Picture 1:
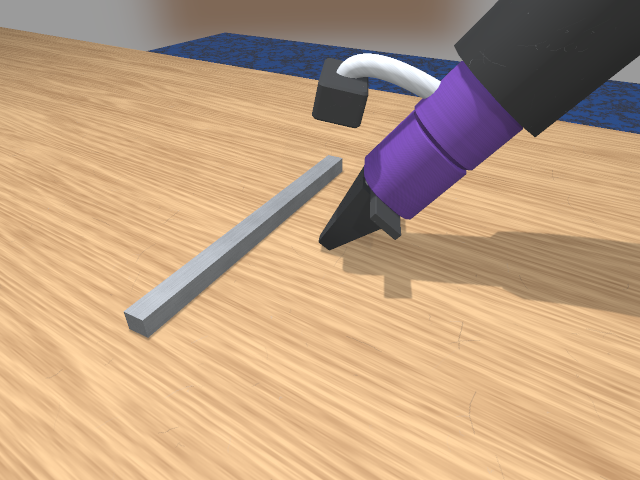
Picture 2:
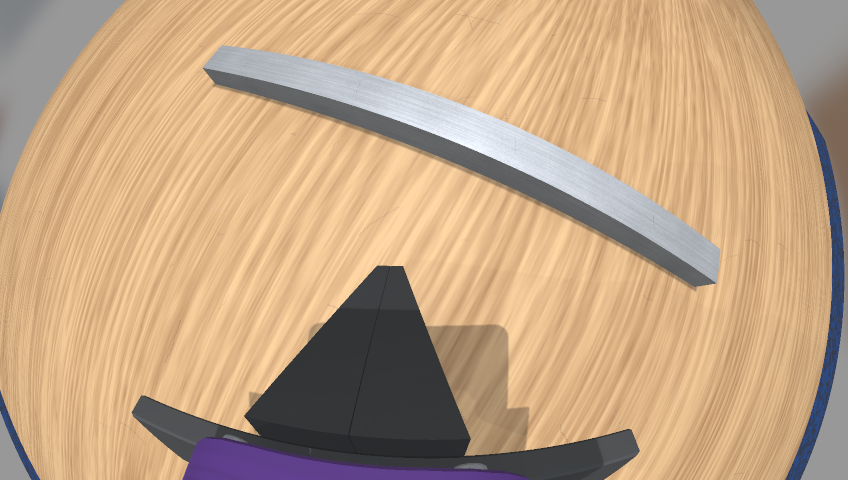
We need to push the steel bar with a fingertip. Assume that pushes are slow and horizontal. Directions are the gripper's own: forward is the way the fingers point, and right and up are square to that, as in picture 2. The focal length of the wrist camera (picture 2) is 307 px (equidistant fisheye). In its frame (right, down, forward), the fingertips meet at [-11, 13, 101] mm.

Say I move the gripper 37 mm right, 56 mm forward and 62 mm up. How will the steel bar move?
It slides, and turns counterclockwise by about 20° (seen from above).

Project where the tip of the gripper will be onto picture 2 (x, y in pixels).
[487, 82]
